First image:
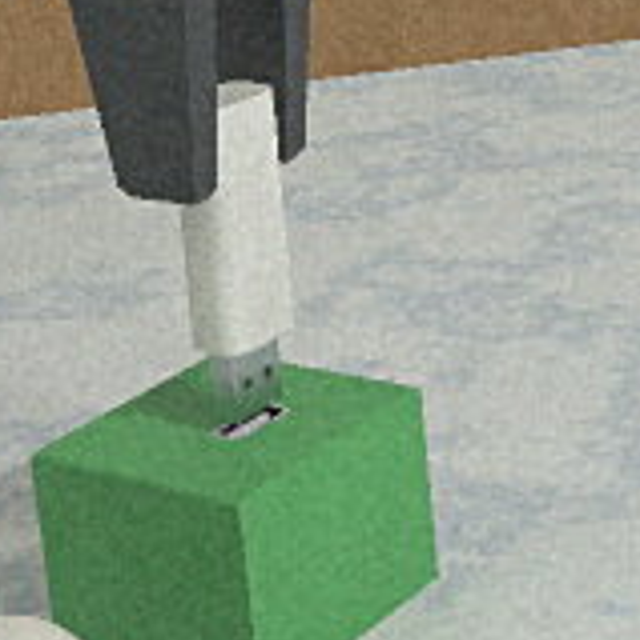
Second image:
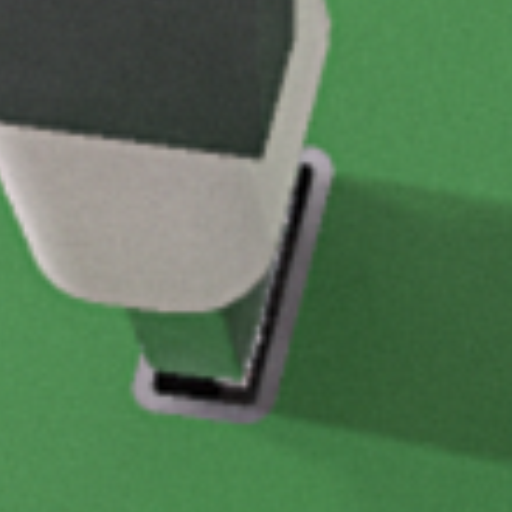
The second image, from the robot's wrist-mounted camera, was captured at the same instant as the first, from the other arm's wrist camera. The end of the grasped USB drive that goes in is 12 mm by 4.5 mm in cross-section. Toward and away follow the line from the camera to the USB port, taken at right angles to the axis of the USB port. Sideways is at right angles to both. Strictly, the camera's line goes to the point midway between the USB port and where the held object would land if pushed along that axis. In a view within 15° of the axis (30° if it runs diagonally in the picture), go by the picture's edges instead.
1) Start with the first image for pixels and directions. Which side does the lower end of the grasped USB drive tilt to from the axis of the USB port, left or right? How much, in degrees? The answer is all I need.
1° left
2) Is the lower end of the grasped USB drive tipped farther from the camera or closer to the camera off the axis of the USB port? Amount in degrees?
1° farther
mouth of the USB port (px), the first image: (251, 421)
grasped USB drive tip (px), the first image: (249, 408)
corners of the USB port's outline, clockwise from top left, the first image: (215, 433), (262, 405), (286, 409), (239, 438)
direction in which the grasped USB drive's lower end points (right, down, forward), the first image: [0.08, 0.97, 0.23]
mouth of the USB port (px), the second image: (234, 277)
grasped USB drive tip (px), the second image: (228, 256)
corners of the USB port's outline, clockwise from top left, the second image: (215, 150), (316, 164), (254, 408), (149, 393)
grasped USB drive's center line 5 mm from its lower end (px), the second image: (211, 207)
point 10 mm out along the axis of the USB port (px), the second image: (205, 179)
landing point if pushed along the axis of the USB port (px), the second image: (234, 277)
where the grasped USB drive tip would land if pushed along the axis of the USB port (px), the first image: (251, 421)
